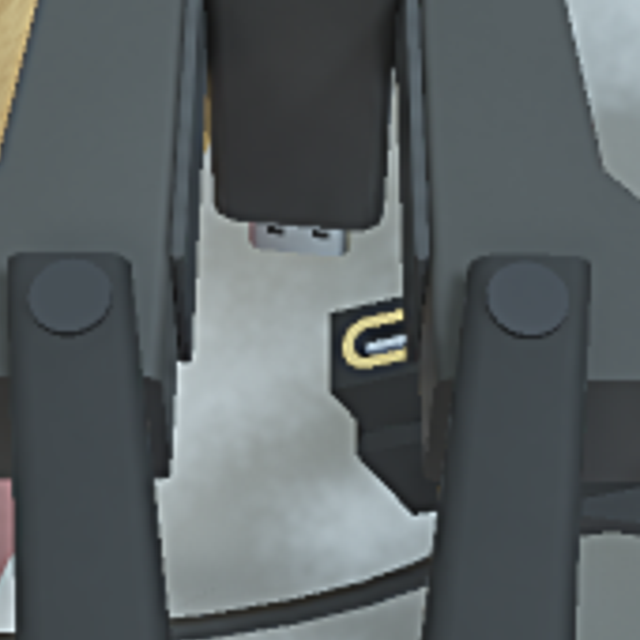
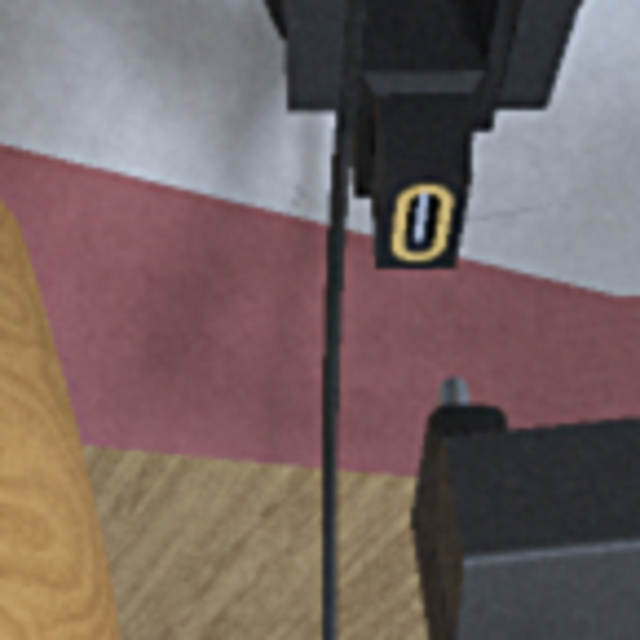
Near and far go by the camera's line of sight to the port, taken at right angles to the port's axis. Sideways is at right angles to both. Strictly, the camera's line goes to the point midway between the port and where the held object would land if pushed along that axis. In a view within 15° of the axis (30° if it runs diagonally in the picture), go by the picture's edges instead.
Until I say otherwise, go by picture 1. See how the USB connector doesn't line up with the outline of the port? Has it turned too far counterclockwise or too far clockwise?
clockwise
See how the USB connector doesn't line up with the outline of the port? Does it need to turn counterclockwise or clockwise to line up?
counterclockwise
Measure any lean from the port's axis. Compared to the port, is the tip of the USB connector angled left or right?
Left.
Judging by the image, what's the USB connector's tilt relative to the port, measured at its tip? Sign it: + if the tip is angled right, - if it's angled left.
-20°
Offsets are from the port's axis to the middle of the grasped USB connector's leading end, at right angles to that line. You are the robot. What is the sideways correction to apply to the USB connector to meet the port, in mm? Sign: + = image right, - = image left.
+1.3 mm
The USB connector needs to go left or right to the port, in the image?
Right
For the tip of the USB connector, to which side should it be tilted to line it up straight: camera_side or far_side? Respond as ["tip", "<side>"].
["tip", "camera_side"]
